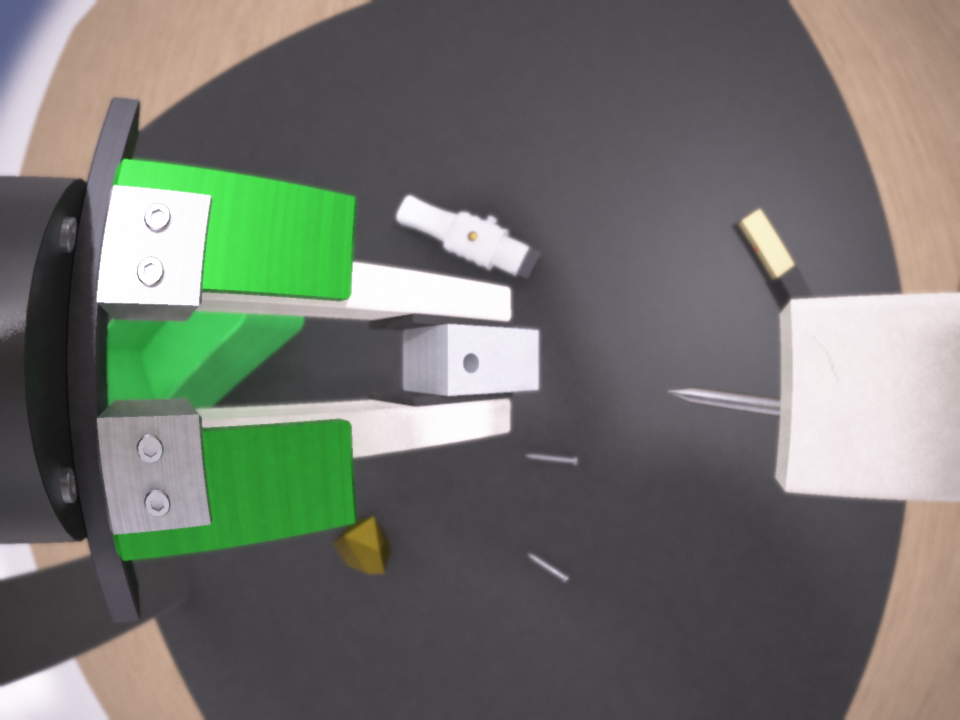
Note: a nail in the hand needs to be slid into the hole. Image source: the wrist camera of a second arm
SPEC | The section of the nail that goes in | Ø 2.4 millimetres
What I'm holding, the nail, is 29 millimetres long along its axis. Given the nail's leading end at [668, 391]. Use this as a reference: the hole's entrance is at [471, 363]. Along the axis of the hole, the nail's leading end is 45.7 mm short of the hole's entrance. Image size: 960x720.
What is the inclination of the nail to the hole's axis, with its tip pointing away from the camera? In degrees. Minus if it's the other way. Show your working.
If it were straight, the nail would be seen about 65° from end-on
It's seen about 75° from end-on
Its tail end leans 75 - 65 = 10° further from the camera, so its tip points nearer to the camera
Final answer: -10
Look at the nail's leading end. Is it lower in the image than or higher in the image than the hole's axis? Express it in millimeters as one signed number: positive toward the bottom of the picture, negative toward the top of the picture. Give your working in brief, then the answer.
Tip at [668, 391], hole at [471, 363]
Gap along the axis ≈ 45.7 mm
Pushed straight in, it lands at [466, 380]
Its miss has a component of 17.1 px toward the bottom of the picture
Scale that way ≈ 4.68 px/mm
Offset = 17.1 / 4.68 = 3.7 mm
Final answer: 3.7
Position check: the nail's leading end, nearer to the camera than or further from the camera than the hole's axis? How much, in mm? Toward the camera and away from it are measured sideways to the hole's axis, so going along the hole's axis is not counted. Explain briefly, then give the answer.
Tip at [668, 391], hole at [471, 363]
Gap along the axis ≈ 45.7 mm
Pushed straight in, it lands at [466, 380]
Its miss has a component of 3.6 px nearer to the camera
Scale that way ≈ 3.73 px/mm
Offset = 3.6 / 3.73 = 1.0 mm
Final answer: nearer, 1.0 mm
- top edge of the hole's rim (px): [471, 352]
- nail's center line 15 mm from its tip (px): [774, 406]
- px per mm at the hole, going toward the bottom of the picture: 4.7
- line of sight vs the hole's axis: 37 degrees
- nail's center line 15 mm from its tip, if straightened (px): [773, 396]
